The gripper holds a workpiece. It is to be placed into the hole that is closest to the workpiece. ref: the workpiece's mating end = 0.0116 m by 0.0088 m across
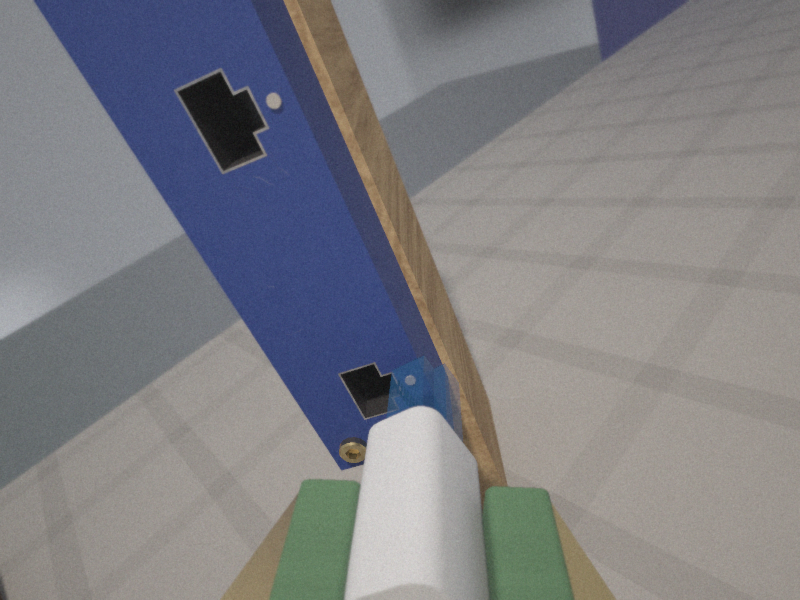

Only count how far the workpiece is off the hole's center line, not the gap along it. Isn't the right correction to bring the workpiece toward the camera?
No
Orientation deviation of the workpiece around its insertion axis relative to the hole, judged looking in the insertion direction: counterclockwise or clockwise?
counterclockwise
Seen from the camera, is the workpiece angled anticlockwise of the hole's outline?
Yes
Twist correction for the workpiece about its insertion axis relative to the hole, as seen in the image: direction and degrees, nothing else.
clockwise 11°
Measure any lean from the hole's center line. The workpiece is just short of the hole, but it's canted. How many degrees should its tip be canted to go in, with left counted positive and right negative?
+3°
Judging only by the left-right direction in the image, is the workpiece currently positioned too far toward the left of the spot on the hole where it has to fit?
No
